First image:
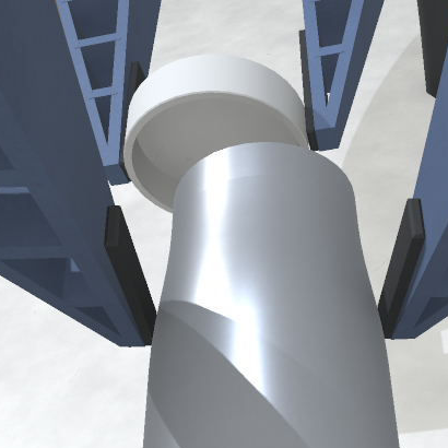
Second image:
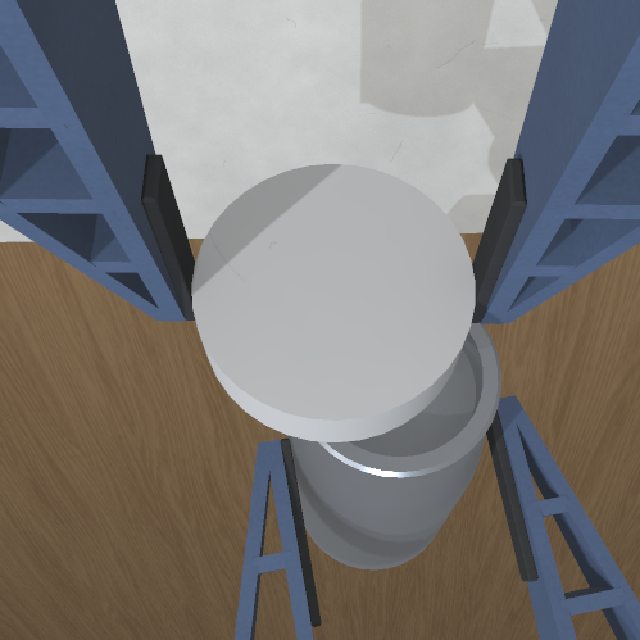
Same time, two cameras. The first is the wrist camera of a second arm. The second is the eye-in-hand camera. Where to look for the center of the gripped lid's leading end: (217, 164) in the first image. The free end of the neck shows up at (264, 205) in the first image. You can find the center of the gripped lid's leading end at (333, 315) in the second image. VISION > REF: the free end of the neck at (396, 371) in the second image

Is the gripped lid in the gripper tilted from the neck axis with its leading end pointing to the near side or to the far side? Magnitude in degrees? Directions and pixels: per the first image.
0°

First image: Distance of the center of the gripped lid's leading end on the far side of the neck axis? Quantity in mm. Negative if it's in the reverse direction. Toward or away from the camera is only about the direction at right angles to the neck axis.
6.5
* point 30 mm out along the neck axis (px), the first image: (262, 115)
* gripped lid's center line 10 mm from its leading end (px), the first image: (218, 136)
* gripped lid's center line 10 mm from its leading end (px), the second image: (333, 291)
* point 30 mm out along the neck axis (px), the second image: (409, 309)
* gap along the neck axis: 19.2 mm
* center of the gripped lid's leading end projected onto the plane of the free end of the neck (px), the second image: (333, 353)
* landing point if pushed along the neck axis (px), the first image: (216, 223)
